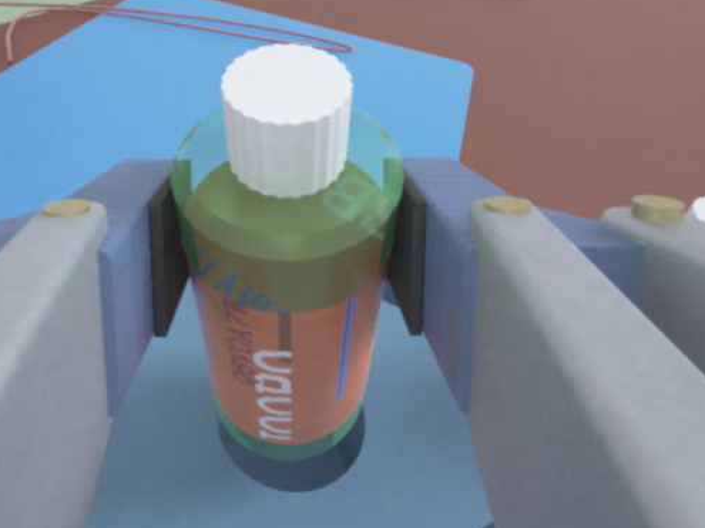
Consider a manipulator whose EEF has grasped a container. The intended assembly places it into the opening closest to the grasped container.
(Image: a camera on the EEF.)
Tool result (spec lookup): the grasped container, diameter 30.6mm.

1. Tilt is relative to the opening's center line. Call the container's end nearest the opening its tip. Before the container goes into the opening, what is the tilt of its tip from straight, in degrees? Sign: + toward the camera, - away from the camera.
-10°

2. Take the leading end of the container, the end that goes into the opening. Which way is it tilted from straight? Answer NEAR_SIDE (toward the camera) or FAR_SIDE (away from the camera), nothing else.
FAR_SIDE

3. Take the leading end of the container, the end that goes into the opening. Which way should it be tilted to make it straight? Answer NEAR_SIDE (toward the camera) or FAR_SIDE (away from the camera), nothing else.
NEAR_SIDE

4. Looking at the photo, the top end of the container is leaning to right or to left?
left

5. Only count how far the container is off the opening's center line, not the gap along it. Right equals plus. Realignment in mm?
1.8 mm

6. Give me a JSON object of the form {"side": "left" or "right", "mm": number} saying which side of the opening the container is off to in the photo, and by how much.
{"side": "left", "mm": 1.8}
